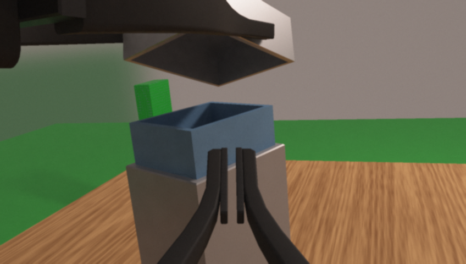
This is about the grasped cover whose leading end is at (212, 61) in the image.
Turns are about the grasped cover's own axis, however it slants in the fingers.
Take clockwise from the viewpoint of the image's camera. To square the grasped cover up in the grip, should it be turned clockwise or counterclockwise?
Clockwise
